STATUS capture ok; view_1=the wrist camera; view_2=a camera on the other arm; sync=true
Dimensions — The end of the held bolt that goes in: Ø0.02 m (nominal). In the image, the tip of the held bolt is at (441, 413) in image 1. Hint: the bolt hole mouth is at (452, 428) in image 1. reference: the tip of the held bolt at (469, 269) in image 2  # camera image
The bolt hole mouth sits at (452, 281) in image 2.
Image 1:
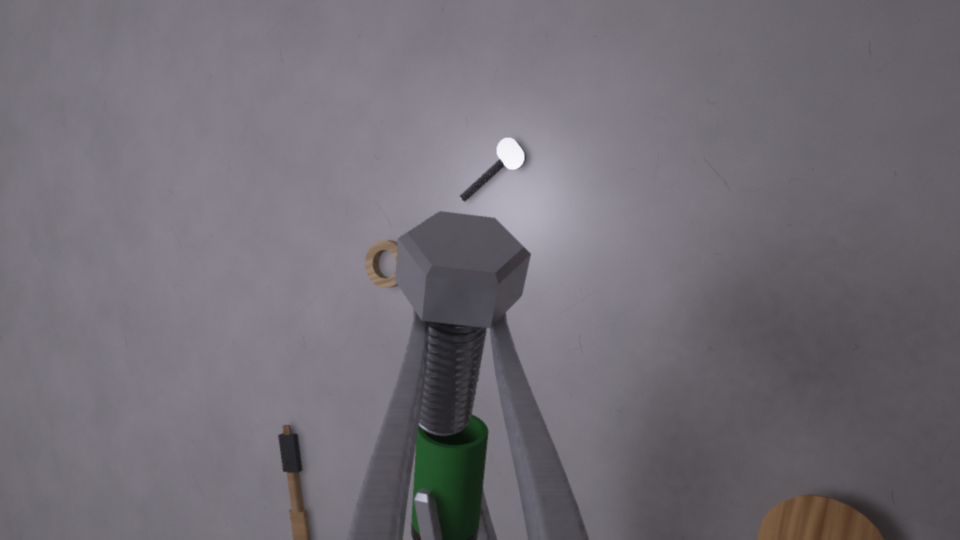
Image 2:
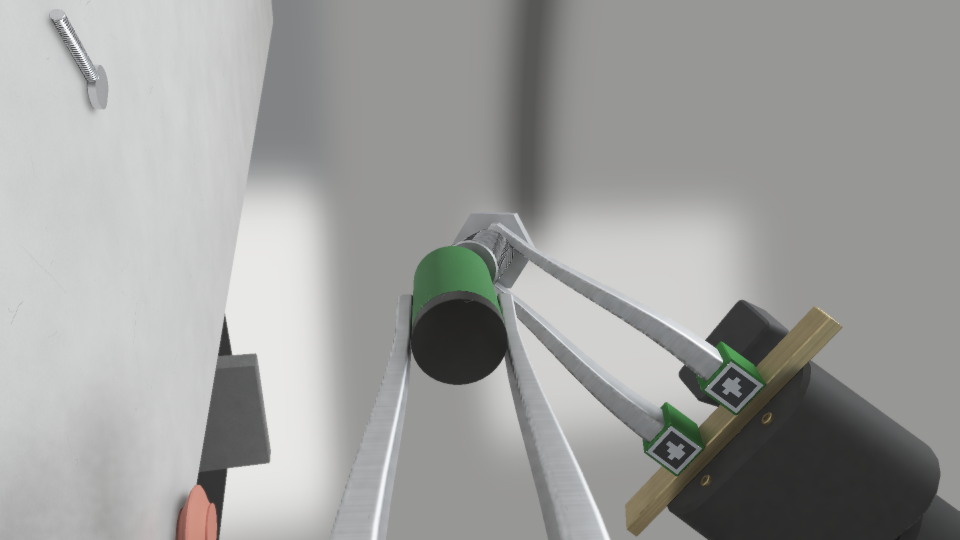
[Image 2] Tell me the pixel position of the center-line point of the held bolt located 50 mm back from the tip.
(490, 251)
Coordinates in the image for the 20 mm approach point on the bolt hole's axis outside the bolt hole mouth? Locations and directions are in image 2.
(449, 261)
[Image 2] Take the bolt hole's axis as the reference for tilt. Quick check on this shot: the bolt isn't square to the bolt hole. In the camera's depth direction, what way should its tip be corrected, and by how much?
Away from the camera, 14°
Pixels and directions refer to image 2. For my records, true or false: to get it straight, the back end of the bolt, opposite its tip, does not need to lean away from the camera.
True
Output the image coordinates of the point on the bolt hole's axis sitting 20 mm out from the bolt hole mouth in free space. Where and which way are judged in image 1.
(457, 375)
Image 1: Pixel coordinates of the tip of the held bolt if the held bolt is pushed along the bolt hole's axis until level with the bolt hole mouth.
(440, 434)
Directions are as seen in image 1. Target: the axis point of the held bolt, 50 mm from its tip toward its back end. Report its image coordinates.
(458, 294)
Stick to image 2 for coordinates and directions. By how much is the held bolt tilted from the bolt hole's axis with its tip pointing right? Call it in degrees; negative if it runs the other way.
-12
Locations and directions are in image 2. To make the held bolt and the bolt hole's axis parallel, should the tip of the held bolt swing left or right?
Right
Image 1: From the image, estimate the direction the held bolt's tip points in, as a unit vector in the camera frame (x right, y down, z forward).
[-0.13, 0.81, 0.57]
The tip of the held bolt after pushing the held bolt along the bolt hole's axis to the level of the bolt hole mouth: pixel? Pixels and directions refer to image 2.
(471, 278)
